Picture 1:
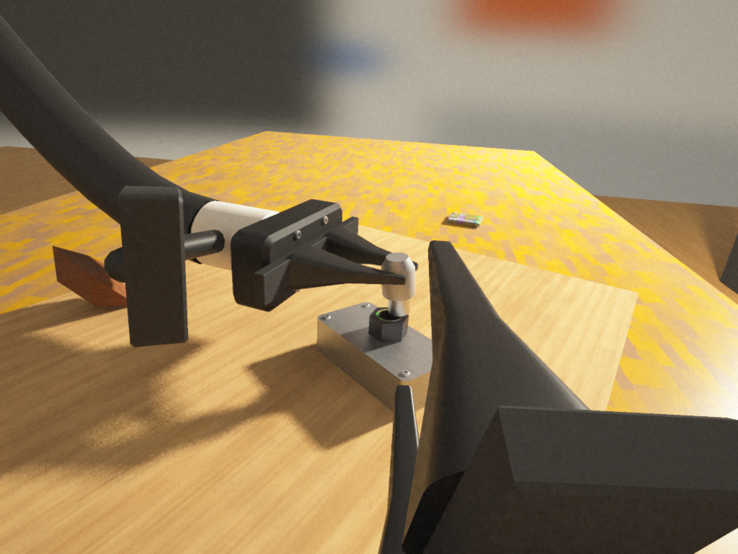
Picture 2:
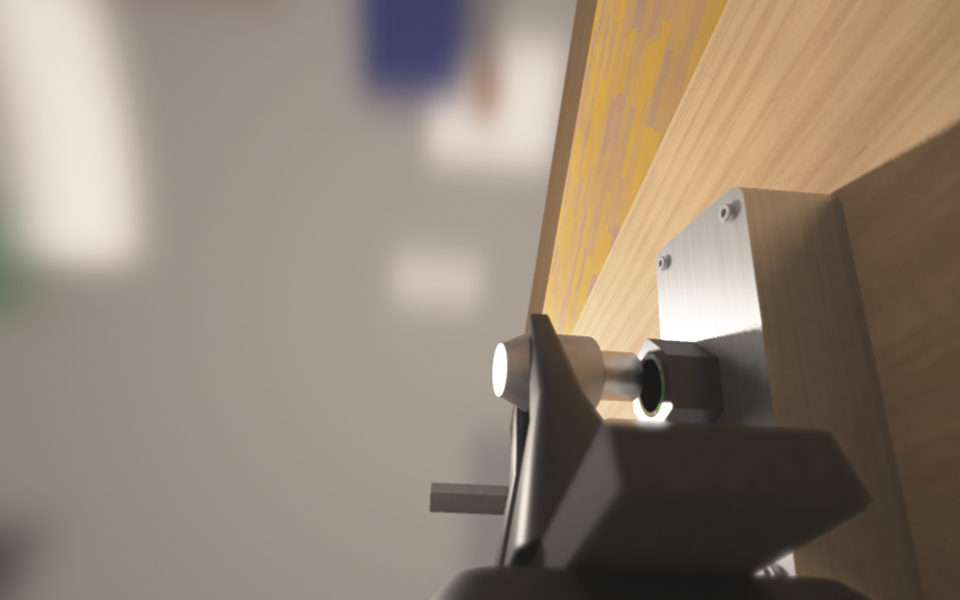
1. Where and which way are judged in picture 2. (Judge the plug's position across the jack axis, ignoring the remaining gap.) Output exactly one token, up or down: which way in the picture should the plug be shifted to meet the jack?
down
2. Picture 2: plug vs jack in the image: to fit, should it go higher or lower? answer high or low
low
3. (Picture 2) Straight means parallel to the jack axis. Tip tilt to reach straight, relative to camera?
8° toward the camera.
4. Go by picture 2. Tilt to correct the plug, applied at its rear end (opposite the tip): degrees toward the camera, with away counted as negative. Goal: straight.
-8°
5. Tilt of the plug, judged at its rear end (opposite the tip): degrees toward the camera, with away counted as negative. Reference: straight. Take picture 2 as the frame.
8°
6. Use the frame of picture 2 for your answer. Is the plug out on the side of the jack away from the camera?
Yes
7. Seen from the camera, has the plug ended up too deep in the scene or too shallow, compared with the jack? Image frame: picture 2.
Too deep
